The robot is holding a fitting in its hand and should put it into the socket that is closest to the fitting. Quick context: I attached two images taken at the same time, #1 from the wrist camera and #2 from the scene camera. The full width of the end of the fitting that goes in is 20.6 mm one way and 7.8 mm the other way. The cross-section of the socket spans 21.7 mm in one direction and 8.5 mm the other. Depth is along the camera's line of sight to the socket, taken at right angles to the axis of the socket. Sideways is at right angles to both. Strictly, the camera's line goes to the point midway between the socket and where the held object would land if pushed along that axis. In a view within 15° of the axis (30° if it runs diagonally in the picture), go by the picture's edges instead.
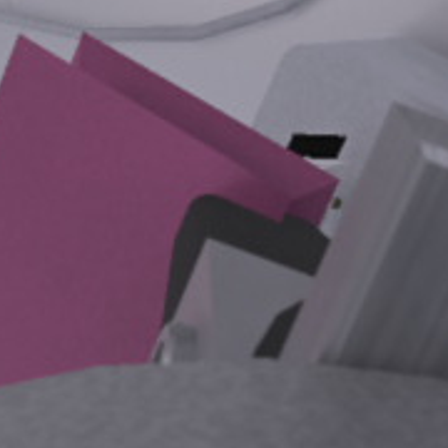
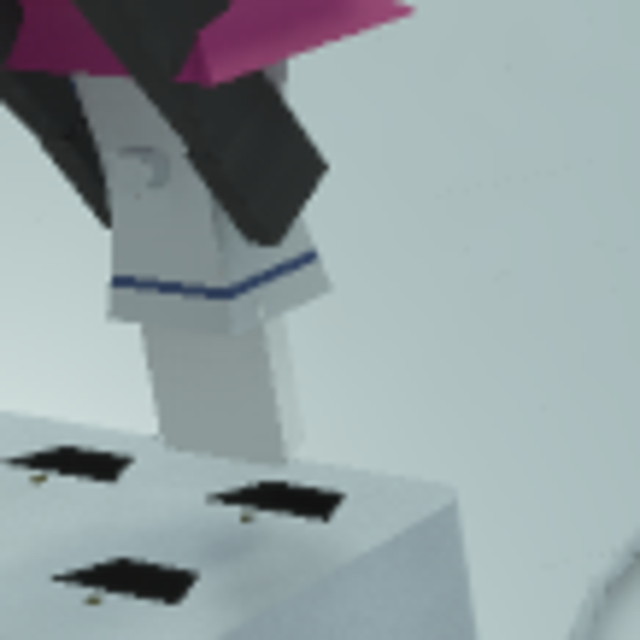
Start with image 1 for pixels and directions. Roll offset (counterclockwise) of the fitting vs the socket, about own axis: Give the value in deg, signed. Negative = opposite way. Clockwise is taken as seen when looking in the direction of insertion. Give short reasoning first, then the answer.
Across its tip, its midline runs from (283, 193) to (324, 217)
Matched to the socket, that would run from (284, 193) to (324, 218)
So it's rolled about 0°
So: 0
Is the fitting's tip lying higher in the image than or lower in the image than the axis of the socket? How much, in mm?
lower, 3.9 mm
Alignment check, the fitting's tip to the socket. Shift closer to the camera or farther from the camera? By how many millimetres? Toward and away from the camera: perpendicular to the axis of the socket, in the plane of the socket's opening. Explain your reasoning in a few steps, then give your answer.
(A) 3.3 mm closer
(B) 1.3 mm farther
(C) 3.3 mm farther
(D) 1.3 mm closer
Image 1: tip at (303, 205), socket at (298, 180)
Image 2: tip at (246, 448), socket at (285, 498)
Let g be the gap along the axis, d the offset away from image 1's camera, and s the offset downward in image 1
s ≈ 3.9 mm
In image 1 it looks 0.5 mm out along the axis: 0.41 g + 0.91 d - 0.02 s = 0.5
In image 2 it looks 6.9 mm out along the axis: 0.94 g + 0.35 d - 0.02 s = 6.9
Solving: g = 8.6 mm, d = -3.3 mm
So: C
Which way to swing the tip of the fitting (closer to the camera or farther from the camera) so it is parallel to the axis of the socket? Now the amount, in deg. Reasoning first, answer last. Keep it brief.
If it were straight, the fitting would be seen about 24° from end-on
It's seen about 24° from end-on
Its tail end leans 24 - 24 = 0°
So: 0 degrees
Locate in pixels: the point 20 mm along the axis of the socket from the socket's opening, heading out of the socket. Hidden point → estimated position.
(246, 198)
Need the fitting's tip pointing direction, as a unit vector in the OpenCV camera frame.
[0.52, 0.03, 0.85]
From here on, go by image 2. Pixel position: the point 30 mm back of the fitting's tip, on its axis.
(206, 217)
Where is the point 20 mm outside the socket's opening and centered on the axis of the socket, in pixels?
(260, 350)
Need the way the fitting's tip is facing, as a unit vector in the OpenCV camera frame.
[0.07, 0.92, 0.39]
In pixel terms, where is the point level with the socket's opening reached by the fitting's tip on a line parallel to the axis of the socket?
(257, 512)
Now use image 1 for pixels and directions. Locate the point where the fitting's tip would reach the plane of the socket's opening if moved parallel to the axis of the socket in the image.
(324, 197)
